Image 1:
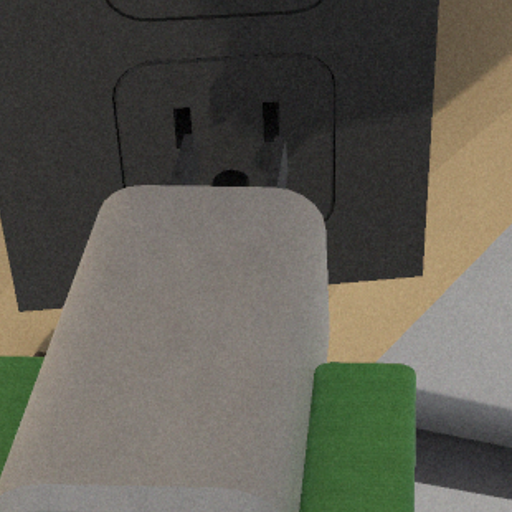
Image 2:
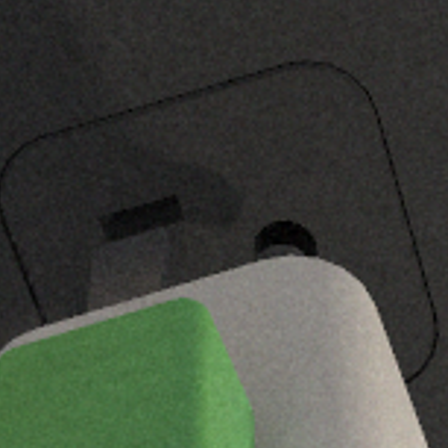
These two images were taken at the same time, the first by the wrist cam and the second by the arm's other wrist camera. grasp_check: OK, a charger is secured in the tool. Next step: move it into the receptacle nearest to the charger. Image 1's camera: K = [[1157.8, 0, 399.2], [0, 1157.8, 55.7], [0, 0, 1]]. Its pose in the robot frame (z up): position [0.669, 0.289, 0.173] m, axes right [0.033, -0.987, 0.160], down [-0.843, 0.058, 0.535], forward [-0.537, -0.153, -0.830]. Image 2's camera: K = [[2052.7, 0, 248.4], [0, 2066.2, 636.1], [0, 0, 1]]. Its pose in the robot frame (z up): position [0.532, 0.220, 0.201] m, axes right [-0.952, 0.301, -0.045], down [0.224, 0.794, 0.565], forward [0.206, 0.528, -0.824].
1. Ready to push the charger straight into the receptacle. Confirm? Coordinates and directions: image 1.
No. Tilt the charger's back end 10° right, pivoting on its tip. Shift the charger 1.2 mm left. Then guide it straight in.
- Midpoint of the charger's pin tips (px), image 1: (239, 180)
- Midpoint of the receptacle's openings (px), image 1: (229, 153)
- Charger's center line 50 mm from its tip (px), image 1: (175, 472)
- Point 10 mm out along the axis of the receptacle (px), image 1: (231, 196)
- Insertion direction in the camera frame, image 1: [-0.16, -0.53, 0.83]
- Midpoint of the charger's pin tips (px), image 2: (215, 285)
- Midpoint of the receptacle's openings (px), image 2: (220, 269)
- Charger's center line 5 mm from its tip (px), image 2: (215, 320)
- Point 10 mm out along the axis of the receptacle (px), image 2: (213, 319)
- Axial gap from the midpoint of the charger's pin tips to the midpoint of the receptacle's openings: 6.1 mm
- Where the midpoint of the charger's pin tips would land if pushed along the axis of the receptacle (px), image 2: (219, 255)
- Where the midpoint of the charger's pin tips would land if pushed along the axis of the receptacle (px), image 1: (237, 154)
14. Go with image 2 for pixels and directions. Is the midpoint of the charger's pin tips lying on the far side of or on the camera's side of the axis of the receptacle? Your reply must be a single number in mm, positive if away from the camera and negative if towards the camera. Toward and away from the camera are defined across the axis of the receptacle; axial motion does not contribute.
-1.3
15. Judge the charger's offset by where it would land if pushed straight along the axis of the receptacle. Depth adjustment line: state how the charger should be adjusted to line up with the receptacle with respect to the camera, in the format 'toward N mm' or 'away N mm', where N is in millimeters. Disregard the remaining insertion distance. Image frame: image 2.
away 1.3 mm
